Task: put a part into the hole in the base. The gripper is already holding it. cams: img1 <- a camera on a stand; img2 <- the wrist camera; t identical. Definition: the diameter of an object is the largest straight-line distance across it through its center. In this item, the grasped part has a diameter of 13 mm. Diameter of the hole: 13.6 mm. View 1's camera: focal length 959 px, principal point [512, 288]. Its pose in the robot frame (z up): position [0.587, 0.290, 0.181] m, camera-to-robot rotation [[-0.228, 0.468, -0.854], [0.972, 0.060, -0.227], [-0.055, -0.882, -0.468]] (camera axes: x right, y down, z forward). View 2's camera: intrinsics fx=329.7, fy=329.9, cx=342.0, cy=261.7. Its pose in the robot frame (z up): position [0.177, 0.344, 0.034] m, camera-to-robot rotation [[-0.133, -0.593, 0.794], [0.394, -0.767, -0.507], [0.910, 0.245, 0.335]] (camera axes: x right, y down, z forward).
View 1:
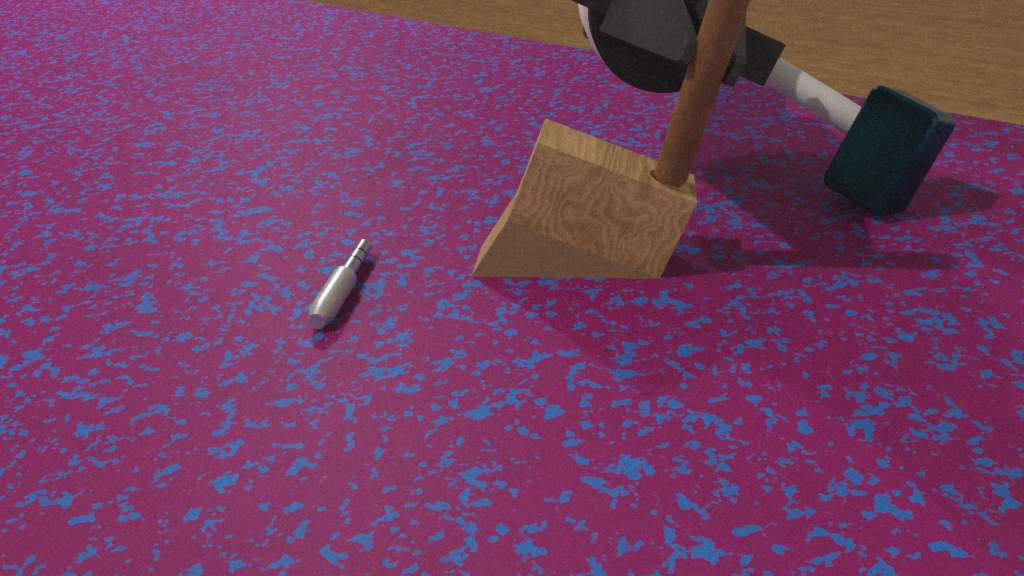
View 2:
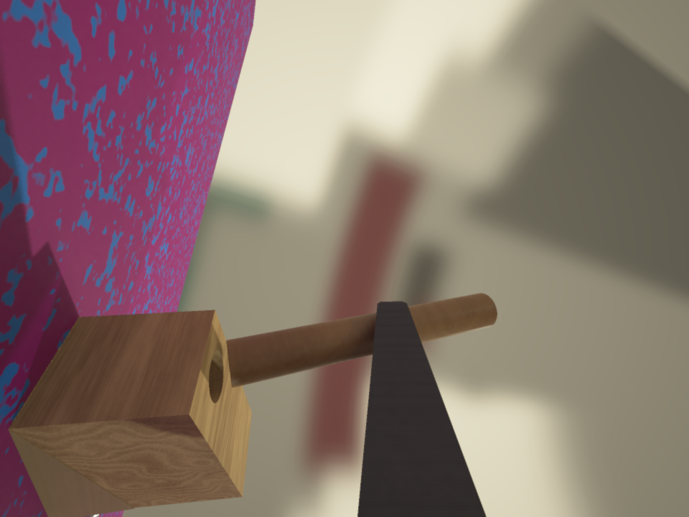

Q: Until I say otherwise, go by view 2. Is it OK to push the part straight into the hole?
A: Not yet. Swing the part's rear end 9° down in the image and 15° toward the camera, pivoting on its tip. Shift the part 3.1 mm down in the image and 1.0 mm toward the camera. Then push it straight in.
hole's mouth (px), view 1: [665, 178]
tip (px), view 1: [670, 175]
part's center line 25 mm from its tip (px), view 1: [688, 122]
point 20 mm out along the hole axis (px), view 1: [687, 133]
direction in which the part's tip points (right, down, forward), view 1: [-0.15, 0.70, 0.70]
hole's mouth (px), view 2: [216, 376]
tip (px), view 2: [229, 363]
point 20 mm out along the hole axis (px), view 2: [290, 371]
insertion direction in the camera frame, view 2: [-1.00, 0.04, -0.09]
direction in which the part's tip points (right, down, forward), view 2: [-0.92, 0.11, -0.37]
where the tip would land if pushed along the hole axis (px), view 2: [218, 364]
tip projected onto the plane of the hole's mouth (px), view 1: [667, 182]

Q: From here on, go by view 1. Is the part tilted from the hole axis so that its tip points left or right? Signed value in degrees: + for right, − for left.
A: 5

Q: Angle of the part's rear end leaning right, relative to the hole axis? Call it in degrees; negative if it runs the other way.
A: -5
